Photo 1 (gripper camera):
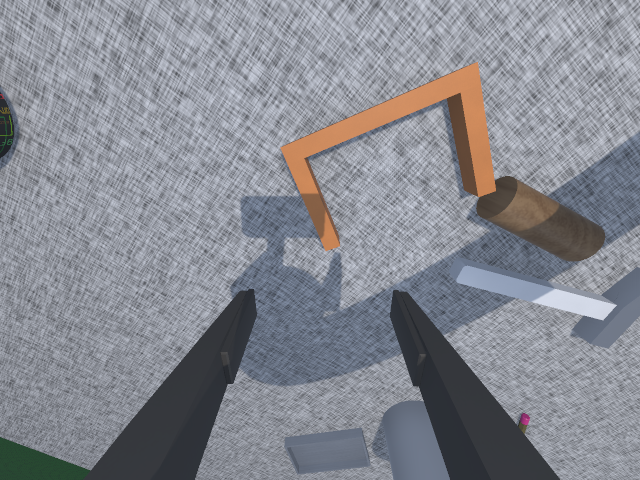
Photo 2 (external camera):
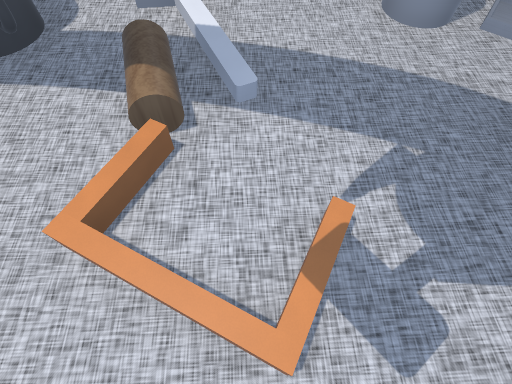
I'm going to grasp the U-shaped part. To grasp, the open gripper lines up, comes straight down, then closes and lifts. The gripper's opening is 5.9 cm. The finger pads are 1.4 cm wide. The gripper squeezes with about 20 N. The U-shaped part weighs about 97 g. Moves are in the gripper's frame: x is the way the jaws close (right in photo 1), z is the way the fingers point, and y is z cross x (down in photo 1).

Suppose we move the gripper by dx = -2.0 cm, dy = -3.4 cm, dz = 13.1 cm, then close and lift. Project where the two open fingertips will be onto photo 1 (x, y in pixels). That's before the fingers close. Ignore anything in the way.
[264, 171] and [335, 171]

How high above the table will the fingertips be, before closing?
1.4 cm

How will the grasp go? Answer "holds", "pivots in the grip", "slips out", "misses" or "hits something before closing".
holds

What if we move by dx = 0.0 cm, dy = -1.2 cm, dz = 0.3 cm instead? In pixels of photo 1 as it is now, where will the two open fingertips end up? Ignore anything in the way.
[254, 274] and [392, 275]

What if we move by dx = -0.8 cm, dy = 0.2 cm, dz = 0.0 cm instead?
[238, 306] and [372, 307]

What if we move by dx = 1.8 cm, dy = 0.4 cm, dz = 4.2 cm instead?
[303, 263] and [404, 263]

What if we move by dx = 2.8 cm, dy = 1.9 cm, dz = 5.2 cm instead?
[320, 276] and [412, 277]
